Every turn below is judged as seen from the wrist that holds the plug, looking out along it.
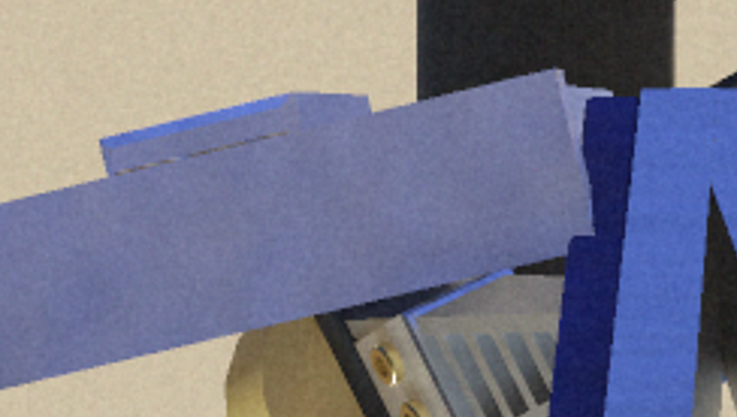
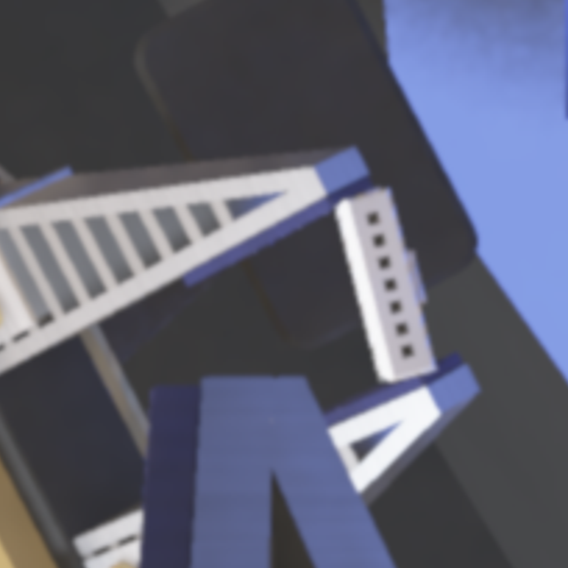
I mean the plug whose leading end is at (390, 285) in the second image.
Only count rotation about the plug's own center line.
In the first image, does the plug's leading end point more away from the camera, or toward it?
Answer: away
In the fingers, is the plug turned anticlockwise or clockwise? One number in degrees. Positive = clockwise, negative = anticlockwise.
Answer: -12.6
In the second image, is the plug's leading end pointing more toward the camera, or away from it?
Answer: toward
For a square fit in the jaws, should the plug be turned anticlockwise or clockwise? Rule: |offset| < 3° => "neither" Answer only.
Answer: clockwise
